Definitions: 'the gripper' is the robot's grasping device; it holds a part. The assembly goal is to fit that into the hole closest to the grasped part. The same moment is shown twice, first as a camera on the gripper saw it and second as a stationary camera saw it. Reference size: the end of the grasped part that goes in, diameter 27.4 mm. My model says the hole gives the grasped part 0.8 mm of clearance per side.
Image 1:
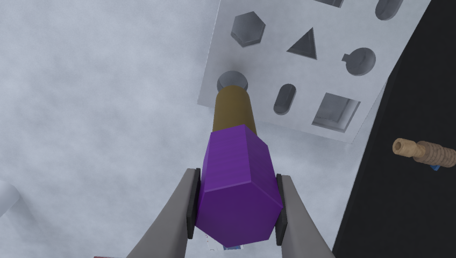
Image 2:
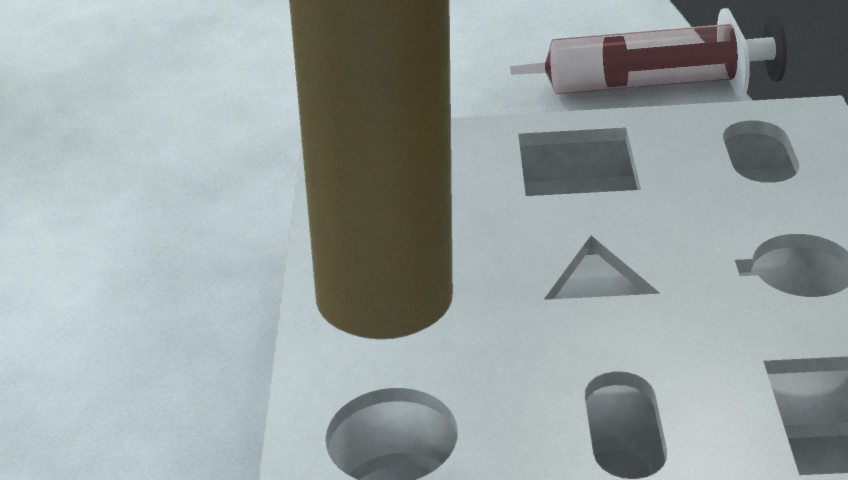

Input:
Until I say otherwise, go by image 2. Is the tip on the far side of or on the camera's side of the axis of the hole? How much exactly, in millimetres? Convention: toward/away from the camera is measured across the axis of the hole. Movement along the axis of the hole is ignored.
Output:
1 mm to the far side
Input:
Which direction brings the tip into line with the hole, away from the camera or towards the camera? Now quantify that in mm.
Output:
1 mm towards
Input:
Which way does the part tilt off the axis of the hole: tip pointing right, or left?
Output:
Left
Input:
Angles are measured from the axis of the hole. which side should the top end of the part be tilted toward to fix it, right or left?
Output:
left
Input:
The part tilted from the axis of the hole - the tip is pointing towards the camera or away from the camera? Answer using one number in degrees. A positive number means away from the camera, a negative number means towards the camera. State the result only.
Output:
-1.9
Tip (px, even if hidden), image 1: [232, 101]
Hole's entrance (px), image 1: [232, 86]
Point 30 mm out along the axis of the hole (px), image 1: [231, 98]
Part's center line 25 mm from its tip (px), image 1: [233, 113]
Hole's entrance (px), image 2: [391, 434]
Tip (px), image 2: [384, 300]
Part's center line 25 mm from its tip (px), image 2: [379, 196]
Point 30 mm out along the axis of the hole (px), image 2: [380, 331]
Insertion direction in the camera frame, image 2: [0.06, 0.79, 0.61]
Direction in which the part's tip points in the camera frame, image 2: [0.02, 0.81, 0.58]
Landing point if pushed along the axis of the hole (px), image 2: [398, 431]
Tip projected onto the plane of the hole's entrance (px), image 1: [234, 85]
